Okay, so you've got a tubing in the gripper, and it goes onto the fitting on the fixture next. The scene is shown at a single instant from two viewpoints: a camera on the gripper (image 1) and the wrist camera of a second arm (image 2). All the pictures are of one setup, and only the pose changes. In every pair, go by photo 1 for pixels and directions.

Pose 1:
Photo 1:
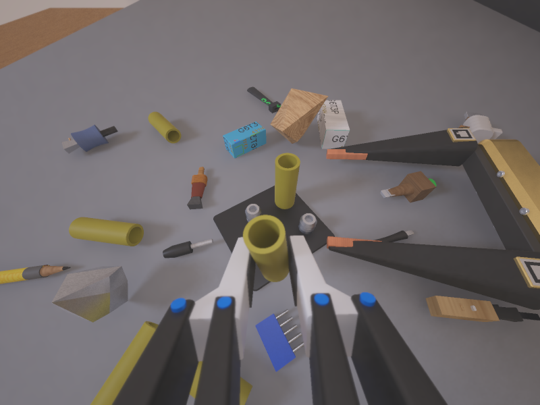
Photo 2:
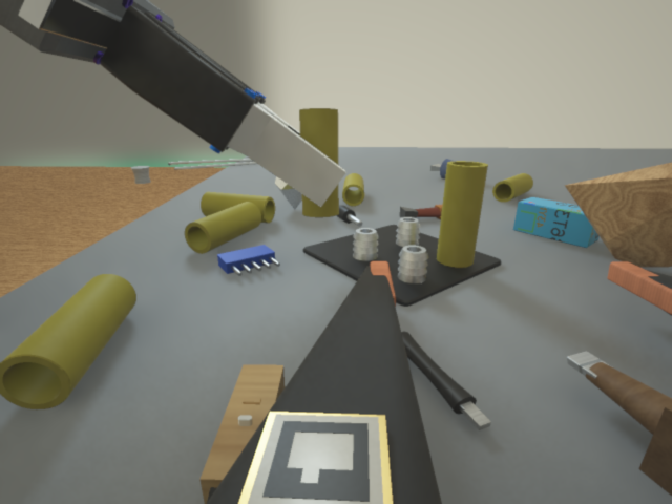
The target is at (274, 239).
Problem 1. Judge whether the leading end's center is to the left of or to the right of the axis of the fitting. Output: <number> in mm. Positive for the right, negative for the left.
0.6

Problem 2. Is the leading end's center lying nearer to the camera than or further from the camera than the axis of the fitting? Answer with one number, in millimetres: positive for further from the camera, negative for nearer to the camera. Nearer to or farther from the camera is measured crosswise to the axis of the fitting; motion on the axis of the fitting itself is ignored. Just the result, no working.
-23.6
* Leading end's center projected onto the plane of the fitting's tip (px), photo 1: (275, 271)

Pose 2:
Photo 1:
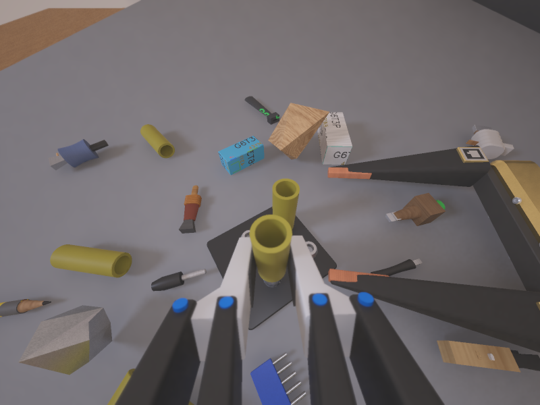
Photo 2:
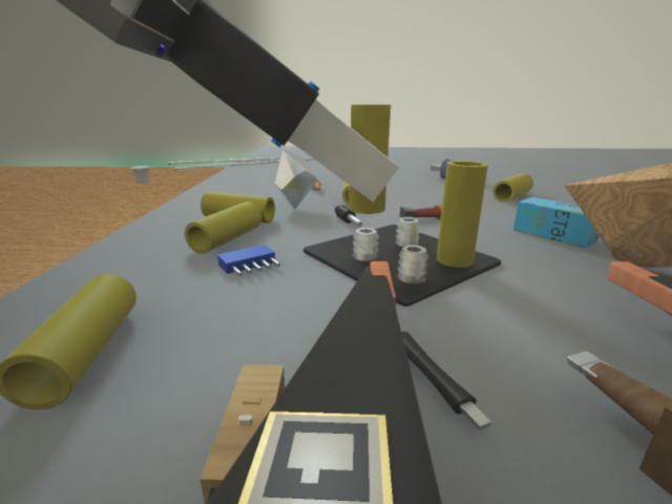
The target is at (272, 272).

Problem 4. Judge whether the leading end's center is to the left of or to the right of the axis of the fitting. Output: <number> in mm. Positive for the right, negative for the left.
0.0

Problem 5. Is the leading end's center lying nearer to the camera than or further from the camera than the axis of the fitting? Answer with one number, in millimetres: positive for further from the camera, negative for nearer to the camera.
0.1
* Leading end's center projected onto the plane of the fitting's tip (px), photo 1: (272, 272)

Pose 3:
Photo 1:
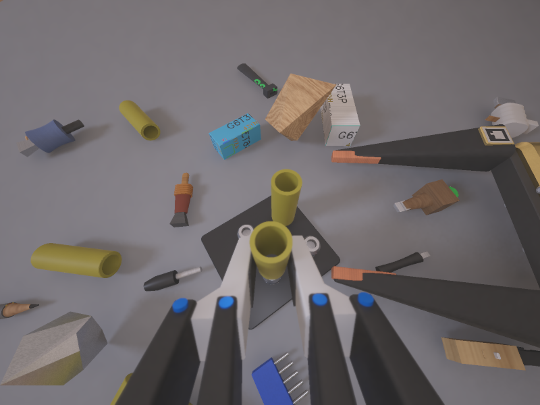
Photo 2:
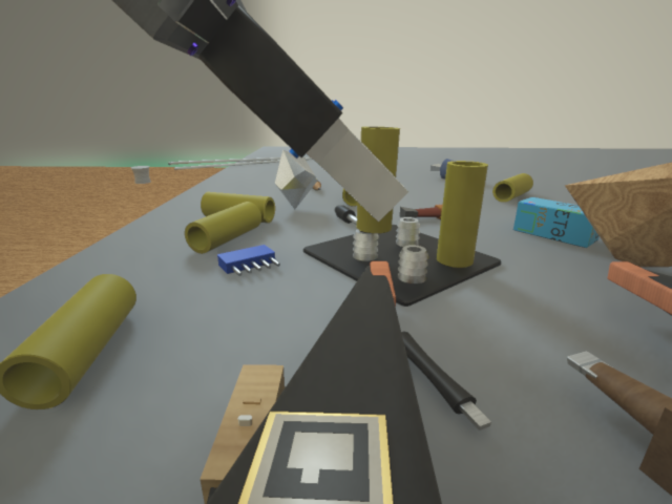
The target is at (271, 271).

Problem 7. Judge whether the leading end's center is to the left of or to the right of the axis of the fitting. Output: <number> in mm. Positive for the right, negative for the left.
0.0

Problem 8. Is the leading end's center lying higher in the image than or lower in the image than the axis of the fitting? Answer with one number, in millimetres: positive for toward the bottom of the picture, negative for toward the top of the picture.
-4.0
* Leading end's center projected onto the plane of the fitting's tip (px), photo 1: (271, 265)
